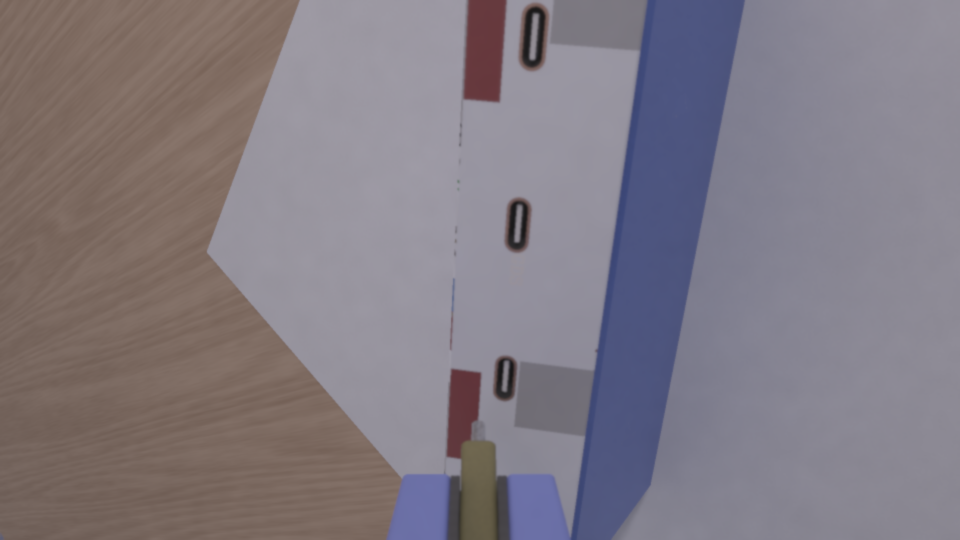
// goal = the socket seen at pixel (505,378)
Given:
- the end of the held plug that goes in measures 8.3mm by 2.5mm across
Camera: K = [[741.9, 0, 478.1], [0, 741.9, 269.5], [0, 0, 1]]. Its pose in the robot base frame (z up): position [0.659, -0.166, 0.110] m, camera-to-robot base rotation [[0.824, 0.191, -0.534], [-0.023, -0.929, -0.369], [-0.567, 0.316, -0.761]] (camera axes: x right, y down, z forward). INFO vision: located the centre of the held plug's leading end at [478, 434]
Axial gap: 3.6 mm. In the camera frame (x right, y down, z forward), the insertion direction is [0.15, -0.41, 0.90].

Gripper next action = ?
Tilt the held plug's tail end 11° to the left and 10° toward the viewer, pivoting on its tip. Turn it 2° clockwise, as seen from its tail end. Move the held plug 2 mm to the right and 11 mm toward the viewer. Then slide it straight in.
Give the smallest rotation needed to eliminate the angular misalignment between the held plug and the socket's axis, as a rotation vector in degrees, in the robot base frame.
[-11, -8, 5]
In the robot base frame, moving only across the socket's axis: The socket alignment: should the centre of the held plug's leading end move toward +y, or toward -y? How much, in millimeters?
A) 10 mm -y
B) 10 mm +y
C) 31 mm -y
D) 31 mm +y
B
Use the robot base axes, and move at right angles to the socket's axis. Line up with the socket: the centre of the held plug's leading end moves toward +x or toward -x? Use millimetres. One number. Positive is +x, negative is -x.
4
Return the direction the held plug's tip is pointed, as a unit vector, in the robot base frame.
[-0.54, 0.25, -0.80]
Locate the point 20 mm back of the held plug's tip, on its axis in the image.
[478, 528]
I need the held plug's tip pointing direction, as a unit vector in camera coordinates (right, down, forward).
[0.00, -0.59, 0.81]
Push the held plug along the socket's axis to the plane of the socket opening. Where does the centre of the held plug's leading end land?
[481, 423]
